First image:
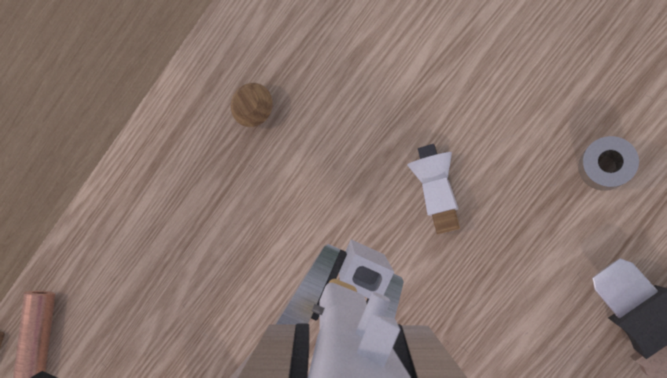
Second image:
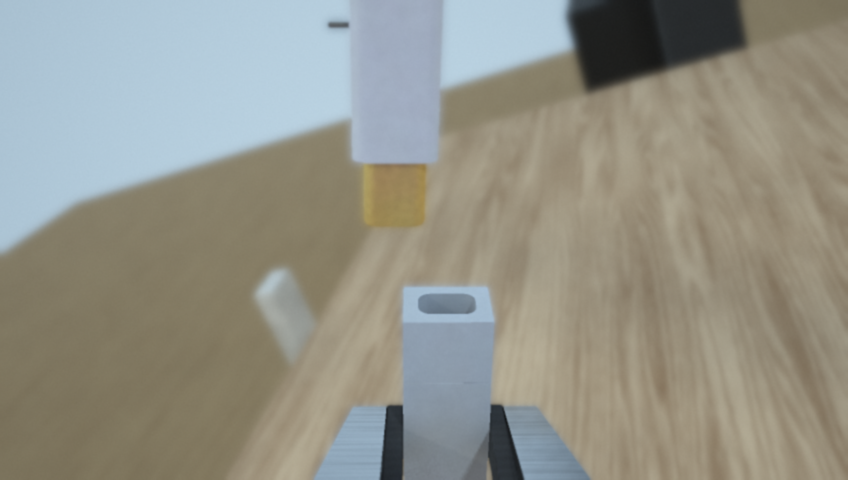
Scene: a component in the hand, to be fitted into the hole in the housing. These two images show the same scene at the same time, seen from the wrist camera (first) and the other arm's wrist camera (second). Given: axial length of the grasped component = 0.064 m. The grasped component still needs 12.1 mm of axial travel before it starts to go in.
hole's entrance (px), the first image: (367, 278)
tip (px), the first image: (341, 291)
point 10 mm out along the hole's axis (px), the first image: (370, 288)
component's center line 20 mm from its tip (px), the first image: (345, 320)
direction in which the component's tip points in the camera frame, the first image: [-0.03, -0.08, 1.00]
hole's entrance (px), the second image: (447, 303)
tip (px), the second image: (394, 219)
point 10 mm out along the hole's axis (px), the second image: (448, 225)
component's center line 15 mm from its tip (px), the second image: (395, 79)
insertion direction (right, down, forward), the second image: [0.00, 0.91, 0.42]
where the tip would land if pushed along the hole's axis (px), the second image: (395, 316)
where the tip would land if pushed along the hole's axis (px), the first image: (339, 279)

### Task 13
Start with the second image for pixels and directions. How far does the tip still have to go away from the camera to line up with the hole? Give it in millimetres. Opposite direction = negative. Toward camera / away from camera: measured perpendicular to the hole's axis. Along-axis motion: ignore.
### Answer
3

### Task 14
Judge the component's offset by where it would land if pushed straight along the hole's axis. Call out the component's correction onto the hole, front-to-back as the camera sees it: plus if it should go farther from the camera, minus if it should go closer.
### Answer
+3 mm

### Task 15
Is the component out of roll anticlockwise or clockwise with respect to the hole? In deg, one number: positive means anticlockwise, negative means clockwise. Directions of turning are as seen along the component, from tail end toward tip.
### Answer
2

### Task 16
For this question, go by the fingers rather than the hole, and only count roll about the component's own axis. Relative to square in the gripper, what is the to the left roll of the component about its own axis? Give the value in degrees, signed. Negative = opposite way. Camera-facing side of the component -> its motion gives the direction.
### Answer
22

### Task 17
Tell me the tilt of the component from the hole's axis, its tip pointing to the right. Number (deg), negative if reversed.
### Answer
-1

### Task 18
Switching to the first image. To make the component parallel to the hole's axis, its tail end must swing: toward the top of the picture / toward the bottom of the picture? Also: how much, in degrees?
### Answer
1 degree up

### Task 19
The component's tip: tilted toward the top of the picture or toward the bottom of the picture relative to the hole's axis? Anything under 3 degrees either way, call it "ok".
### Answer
ok

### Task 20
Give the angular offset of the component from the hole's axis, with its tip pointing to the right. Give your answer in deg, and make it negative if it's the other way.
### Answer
-1
